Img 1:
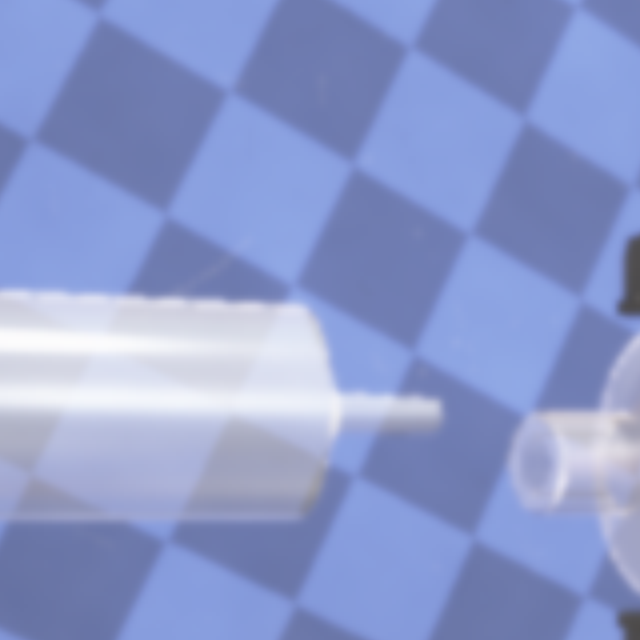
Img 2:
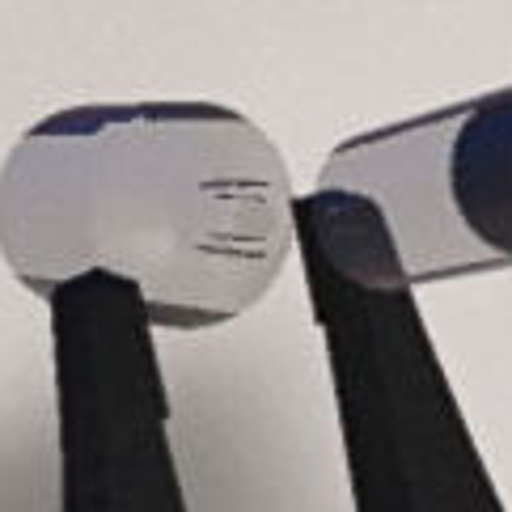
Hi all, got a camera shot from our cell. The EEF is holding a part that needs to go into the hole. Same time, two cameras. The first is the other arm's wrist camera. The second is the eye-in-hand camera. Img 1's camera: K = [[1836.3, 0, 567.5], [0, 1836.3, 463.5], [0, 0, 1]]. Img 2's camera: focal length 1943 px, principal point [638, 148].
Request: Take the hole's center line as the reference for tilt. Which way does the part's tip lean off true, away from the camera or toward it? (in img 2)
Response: Away

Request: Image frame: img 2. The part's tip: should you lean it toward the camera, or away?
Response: toward

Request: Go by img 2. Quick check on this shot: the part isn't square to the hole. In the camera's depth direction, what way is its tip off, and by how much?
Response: Away from the camera, 3°

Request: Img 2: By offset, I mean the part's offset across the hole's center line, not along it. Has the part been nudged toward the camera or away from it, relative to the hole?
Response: Away from it

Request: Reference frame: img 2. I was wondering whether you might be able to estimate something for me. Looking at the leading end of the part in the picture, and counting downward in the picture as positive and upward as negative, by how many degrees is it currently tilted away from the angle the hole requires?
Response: +8°

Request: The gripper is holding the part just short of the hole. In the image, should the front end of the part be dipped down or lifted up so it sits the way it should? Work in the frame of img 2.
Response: up

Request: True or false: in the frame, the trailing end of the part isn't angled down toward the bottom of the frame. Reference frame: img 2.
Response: True
